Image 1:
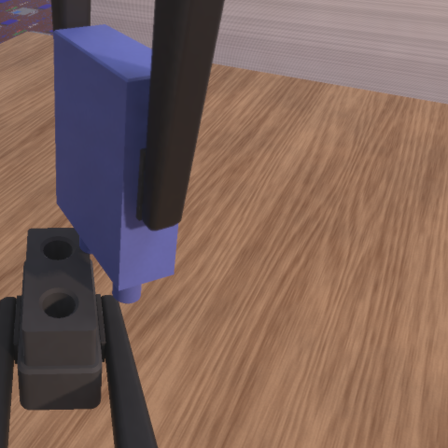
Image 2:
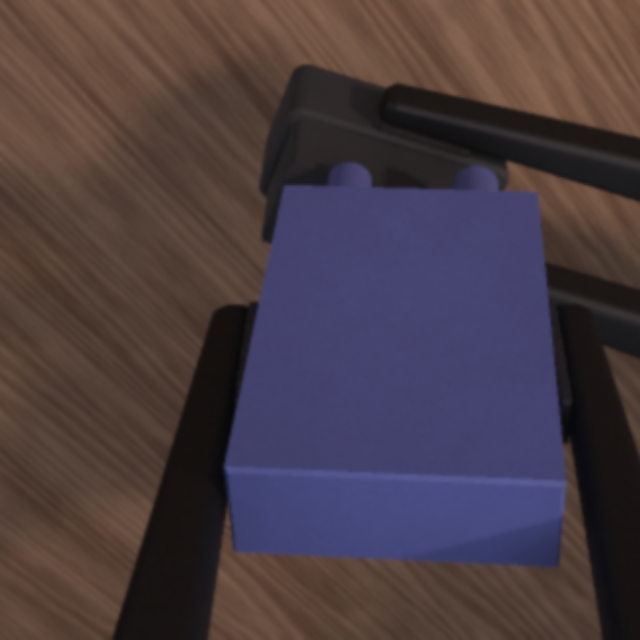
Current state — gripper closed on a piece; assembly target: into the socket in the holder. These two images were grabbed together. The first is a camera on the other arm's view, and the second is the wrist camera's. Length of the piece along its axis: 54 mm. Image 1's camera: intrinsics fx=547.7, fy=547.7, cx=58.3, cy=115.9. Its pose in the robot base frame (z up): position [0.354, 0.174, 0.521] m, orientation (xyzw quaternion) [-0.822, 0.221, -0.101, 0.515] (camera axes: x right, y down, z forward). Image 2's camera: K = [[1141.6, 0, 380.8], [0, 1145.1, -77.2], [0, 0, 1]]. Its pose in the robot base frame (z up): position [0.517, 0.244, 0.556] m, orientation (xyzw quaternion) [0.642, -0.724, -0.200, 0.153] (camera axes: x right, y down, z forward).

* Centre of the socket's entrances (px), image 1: [58, 273]
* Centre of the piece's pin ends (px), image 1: [108, 270]
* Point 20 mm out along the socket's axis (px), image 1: [57, 204]
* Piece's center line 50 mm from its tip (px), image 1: [114, 68]
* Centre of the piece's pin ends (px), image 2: [412, 179]
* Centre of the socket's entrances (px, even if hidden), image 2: [383, 233]
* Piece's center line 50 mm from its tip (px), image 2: [396, 483]
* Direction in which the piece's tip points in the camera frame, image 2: [0.06, -0.43, 0.90]
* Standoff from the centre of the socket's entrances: 1.0 mm
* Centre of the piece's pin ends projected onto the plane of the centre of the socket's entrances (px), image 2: [412, 174]
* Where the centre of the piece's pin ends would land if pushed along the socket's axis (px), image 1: [108, 273]

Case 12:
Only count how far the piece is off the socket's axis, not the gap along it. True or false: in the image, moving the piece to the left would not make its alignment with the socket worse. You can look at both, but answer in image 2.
True

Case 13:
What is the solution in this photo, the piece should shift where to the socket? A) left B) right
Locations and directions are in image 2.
A

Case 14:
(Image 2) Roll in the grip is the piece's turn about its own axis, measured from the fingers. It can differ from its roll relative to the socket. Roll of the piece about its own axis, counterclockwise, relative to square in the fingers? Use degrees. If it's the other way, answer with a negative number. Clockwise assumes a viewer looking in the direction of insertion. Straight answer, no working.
0

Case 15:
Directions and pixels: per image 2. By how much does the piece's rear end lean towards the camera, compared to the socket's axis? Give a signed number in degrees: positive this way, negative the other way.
1

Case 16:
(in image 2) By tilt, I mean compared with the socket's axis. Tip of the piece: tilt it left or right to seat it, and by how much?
Left by 3°

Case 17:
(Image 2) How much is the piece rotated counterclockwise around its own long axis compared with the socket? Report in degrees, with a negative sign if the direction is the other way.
21

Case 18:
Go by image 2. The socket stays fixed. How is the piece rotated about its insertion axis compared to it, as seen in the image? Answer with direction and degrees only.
counterclockwise 21 degrees

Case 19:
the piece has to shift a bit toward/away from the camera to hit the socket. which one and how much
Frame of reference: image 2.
away, 10.9 mm
